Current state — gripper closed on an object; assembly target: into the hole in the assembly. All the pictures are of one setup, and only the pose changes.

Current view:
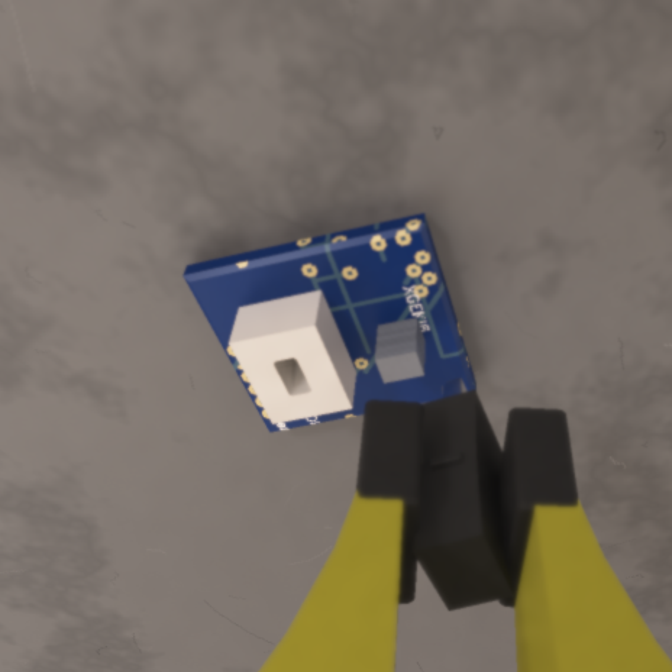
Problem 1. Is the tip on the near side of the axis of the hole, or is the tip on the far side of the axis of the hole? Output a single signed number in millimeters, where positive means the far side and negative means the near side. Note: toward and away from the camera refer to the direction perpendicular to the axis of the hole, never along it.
-8.3
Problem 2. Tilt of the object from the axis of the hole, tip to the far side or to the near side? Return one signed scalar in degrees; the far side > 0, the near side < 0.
0
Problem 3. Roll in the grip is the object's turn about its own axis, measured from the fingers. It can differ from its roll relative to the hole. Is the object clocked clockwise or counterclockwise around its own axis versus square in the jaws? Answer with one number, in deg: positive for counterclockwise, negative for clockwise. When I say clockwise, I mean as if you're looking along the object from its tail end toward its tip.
23
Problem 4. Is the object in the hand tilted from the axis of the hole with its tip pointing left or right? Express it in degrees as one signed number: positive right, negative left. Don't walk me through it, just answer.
0

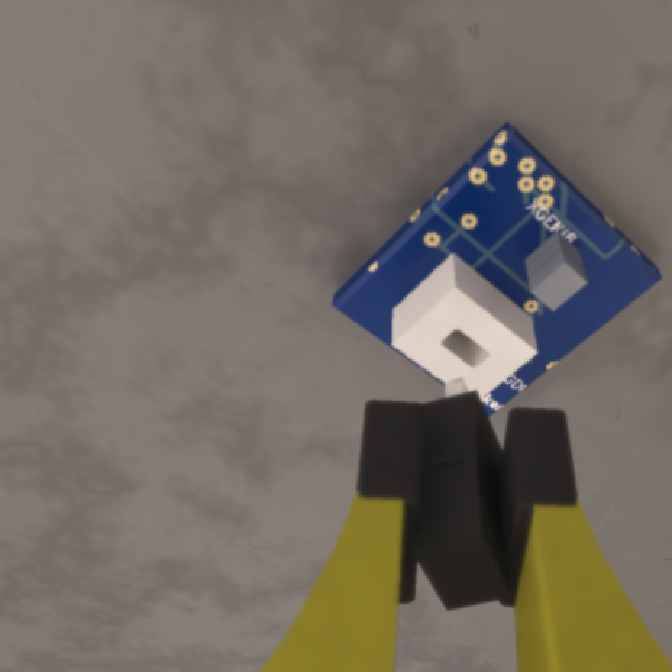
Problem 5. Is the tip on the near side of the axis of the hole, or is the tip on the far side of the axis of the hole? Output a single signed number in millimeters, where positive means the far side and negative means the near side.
1.5
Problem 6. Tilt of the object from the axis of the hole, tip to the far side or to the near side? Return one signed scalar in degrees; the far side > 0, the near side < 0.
-1
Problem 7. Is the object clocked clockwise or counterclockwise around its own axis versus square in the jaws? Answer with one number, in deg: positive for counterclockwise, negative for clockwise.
23
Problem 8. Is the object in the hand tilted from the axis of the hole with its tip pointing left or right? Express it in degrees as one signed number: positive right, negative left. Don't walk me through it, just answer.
2

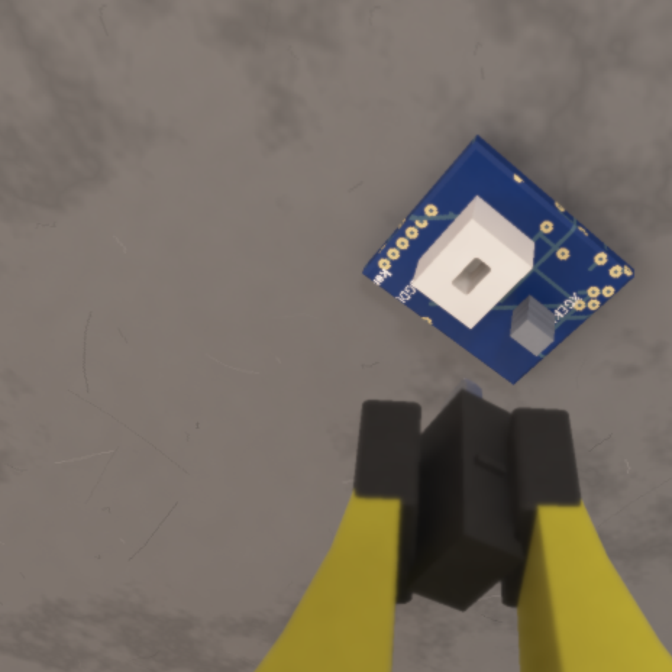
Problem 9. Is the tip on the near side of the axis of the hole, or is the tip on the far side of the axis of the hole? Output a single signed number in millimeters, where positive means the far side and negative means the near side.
-1.3
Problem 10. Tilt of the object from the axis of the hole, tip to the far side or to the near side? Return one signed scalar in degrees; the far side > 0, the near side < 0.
-3
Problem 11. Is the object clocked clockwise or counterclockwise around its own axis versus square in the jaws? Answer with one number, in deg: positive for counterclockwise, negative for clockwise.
-30
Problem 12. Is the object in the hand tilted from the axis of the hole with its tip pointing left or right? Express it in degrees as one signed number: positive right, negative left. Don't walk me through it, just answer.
-7

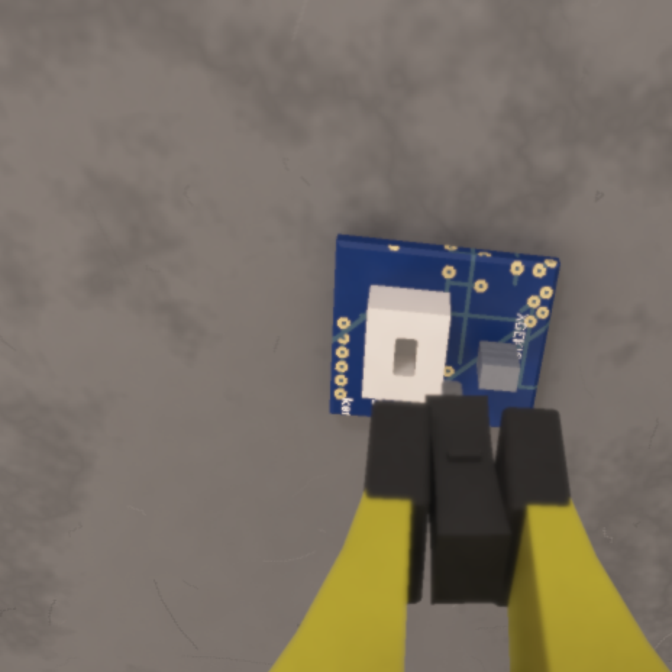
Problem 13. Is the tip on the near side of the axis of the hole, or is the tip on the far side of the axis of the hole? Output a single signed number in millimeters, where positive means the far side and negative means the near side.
-5.7
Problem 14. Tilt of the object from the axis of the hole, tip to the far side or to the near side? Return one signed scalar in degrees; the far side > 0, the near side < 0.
-8
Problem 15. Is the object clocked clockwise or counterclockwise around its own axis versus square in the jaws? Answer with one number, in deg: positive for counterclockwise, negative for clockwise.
0
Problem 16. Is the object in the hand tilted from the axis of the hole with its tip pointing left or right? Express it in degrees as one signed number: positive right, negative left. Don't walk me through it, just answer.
-3

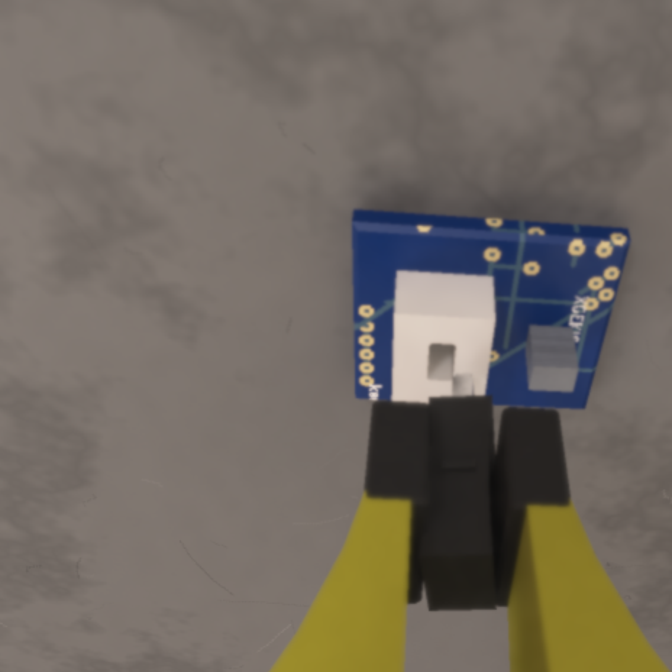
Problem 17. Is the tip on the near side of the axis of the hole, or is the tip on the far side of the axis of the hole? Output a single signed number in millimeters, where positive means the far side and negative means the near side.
2.3
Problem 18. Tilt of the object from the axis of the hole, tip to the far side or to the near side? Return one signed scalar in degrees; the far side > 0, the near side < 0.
0
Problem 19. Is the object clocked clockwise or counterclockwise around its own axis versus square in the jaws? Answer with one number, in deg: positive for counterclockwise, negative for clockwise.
8
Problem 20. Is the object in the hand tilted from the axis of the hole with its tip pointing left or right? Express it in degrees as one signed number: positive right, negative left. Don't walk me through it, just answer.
2
